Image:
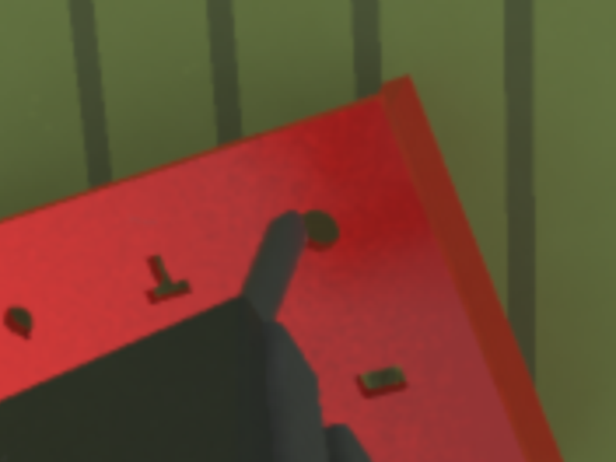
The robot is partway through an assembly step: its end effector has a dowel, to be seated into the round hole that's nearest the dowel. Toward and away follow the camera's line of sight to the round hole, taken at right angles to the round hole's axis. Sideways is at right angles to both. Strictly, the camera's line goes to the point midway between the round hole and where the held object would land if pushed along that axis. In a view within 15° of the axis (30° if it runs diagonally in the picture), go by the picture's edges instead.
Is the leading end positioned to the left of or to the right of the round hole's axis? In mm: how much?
Left, 2.7 mm
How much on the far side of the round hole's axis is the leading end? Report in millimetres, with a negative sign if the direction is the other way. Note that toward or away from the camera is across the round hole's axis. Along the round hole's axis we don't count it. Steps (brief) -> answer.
Leading end at (293, 216), round hole at (317, 230)
Gap along the axis ≈ 7.3 mm
Pushed straight in, it lands at (310, 189)
Its miss has a component of 32.4 px nearer to the camera
Scale that way ≈ 8.91 px/mm
Offset = 32.4 / 8.91 = 3.6 mm
=> -3.6
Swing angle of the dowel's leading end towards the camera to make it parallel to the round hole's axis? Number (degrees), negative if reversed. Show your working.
If it were straight, the dowel would be seen about 26° from end-on
It's seen about 46° from end-on
Its back end leans 46 - 26 = 20° further from the camera, so its leading end points nearer to the camera
=> -20
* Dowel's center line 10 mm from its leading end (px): (264, 287)
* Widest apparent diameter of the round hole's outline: 45 px
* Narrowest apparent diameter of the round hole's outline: 40 px
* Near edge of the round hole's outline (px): (327, 213)
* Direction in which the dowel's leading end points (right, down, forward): [0.31, -0.67, 0.67]
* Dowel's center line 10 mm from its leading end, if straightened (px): (268, 257)
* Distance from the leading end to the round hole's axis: 4.5 mm
